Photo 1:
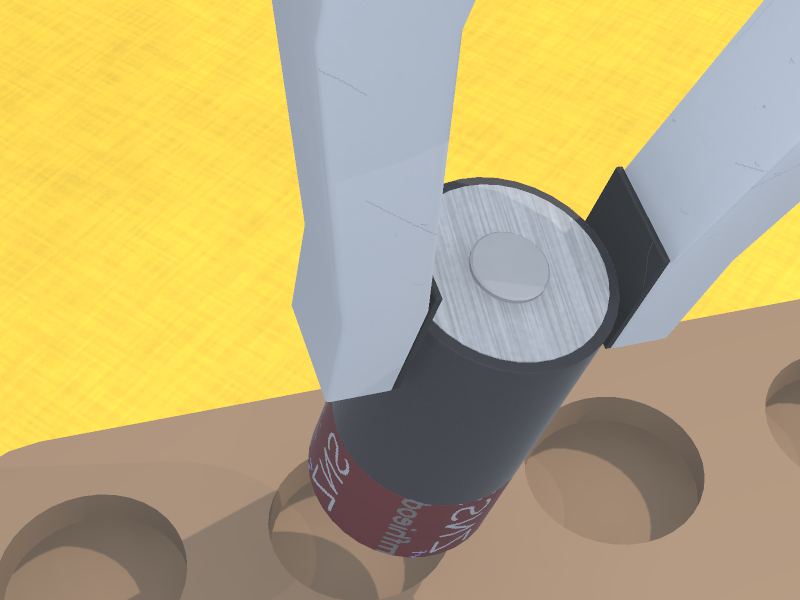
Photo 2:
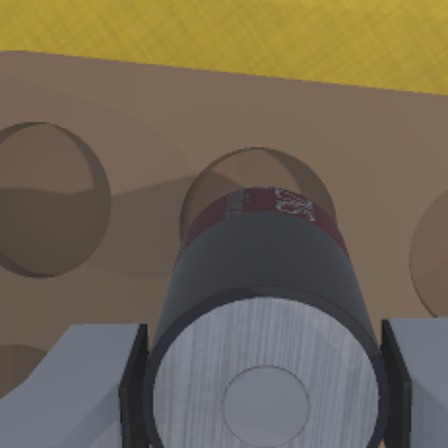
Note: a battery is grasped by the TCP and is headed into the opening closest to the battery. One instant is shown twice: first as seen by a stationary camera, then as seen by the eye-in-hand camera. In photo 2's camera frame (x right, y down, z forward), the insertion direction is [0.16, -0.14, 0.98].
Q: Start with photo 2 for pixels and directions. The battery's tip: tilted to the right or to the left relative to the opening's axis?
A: left

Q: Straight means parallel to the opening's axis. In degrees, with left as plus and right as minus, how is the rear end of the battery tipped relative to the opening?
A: -10°

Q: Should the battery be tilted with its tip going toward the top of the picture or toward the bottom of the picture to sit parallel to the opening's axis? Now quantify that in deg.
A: 11° down

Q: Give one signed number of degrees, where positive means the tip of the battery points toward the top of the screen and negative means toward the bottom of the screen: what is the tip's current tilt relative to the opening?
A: 11

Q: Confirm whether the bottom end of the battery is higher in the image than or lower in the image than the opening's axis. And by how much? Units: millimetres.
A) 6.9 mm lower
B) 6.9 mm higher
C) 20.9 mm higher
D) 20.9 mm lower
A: A
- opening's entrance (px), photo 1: (360, 519)
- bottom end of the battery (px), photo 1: (401, 469)
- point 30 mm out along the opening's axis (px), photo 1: (358, 422)
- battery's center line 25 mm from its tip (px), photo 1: (439, 397)
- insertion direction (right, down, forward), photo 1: [-0.01, 0.66, 0.75]
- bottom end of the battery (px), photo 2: (263, 271)
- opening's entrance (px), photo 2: (257, 229)
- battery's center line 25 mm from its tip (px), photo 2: (264, 314)
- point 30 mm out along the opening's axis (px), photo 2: (228, 237)
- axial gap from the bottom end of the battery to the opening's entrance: 22.9 mm
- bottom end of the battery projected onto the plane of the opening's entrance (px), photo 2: (281, 261)
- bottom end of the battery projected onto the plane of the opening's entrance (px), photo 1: (400, 540)
